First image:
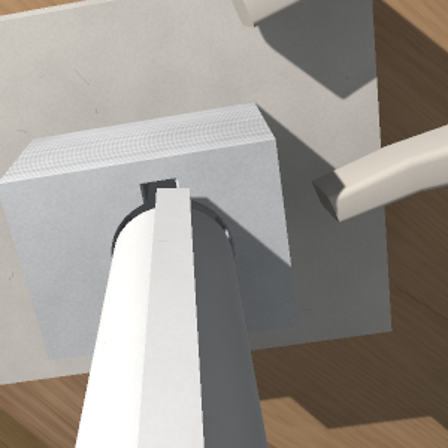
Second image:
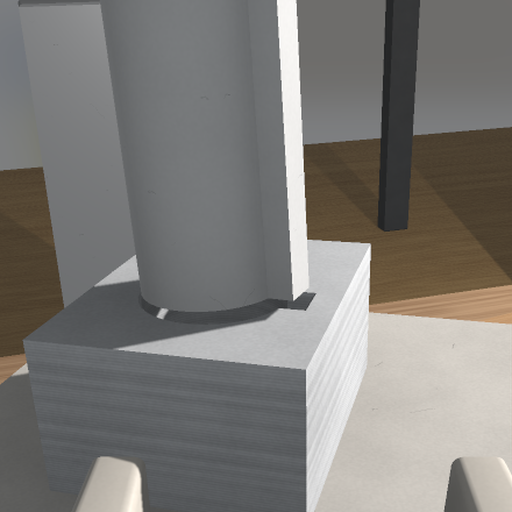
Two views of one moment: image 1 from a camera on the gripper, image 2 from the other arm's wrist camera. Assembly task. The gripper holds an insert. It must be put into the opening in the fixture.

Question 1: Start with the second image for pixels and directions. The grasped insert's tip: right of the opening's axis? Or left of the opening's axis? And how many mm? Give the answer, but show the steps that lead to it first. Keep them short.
Tip at (213, 284), opening at (214, 293)
Gap along the axis ≈ 2.1 mm
Pushed straight in, it lands at (214, 293)
Its miss has a component of 0.3 px left
Scale that way ≈ 4.66 px/mm
Offset = 0.3 / 4.66 = 0.1 mm
=> 0.1 mm left
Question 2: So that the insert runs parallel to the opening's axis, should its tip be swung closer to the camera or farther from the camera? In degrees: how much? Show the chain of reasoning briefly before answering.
If it were straight, the insert would be seen about 69° from end-on
It's seen about 70° from end-on
Its tail end leans 70 - 69 = 1° farther from the camera, so its tip points closer to the camera
=> 1° farther
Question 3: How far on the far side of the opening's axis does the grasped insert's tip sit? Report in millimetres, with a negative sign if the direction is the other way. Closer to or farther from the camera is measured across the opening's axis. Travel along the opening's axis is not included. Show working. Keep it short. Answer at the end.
The second image: tip at (213, 284), opening at (214, 293)
The first image: tip at (173, 258), opening at (173, 253)
Let g be the gap along the axis, d the offset away from the second image's camera, and s the offset to the right in the second image
s ≈ -0.1 mm
In the second image it looks 1.9 mm out along the axis: 0.93 g + 0.37 d = 1.9
In the first image it looks 0.0 mm across the axis (right is positive): -0.86 d - 0.52 s = 0.0
Solving: g = 2.0 mm, d = 0.1 mm
=> 0.1
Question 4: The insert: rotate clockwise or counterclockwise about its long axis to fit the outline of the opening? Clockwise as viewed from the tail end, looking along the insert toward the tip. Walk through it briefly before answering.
Across its tip, its midline runs from (144, 277) to (290, 292)
Matched to the opening, that would run from (137, 281) to (295, 287)
So it's rolled about 10° clockwise
=> counterclockwise
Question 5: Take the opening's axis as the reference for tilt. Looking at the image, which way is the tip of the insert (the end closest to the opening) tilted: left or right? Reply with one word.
right
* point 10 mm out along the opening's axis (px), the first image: (172, 276)
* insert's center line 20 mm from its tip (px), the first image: (172, 311)
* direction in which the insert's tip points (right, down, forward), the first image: [0.01, -0.33, 0.94]
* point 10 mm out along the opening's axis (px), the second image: (212, 249)
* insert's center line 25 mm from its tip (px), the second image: (202, 167)
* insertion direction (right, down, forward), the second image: [0.03, 0.90, 0.43]
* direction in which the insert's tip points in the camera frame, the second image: [0.06, 0.91, 0.42]
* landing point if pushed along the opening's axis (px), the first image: (173, 254)
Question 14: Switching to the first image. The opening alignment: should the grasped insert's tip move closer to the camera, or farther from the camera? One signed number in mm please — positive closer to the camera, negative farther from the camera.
0.1
